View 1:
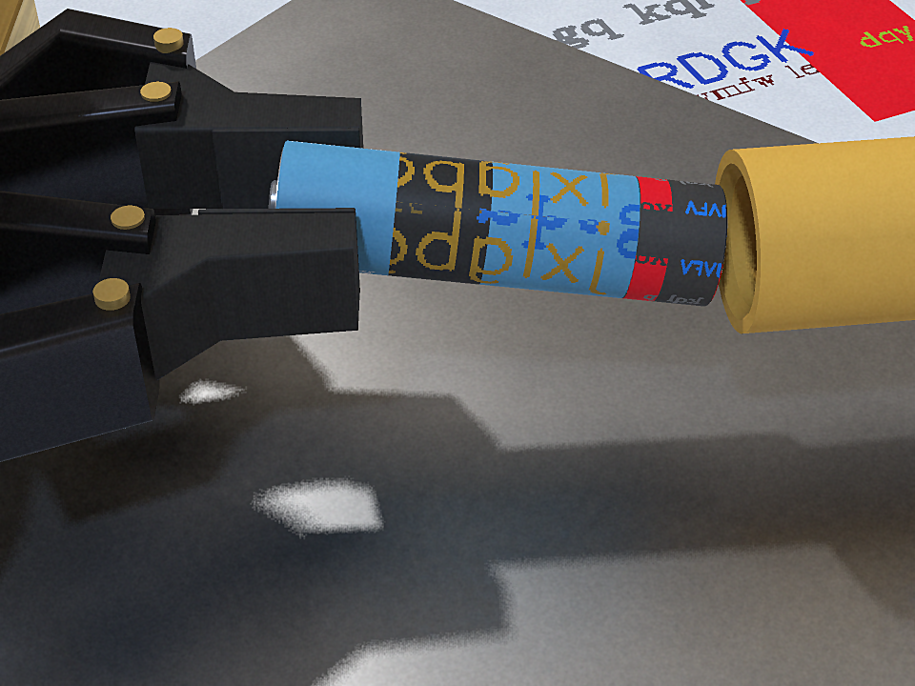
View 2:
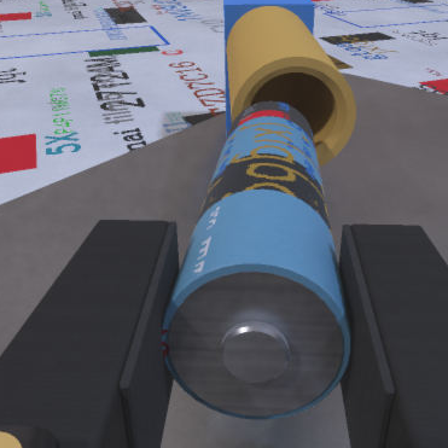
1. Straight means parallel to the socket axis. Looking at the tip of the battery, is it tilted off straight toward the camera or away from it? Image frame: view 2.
Away
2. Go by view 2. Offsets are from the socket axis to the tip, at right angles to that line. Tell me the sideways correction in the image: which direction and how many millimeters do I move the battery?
Right, 6.3 mm
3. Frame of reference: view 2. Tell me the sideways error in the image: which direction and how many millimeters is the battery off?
Left, 6.3 mm
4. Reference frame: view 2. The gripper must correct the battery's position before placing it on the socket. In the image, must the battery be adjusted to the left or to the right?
To the right
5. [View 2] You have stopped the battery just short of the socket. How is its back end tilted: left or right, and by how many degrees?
Left, 4.5°
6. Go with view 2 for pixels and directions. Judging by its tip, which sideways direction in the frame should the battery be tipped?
Left
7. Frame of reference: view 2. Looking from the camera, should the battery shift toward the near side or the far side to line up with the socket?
Near side
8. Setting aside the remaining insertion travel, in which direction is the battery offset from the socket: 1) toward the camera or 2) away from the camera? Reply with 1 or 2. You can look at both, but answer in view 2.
2
